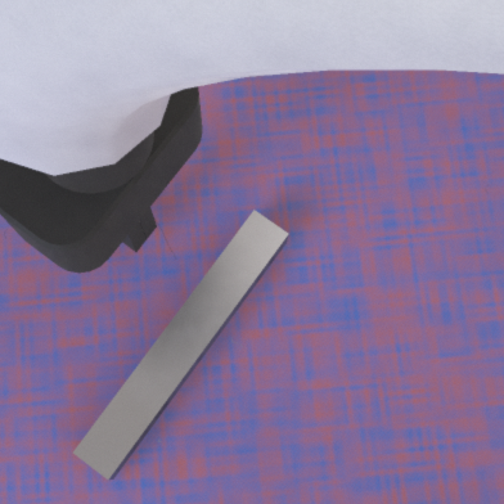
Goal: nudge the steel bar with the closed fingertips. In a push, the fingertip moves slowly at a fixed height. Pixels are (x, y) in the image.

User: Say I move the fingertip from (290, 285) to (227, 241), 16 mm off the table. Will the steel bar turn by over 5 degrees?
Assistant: Yes.
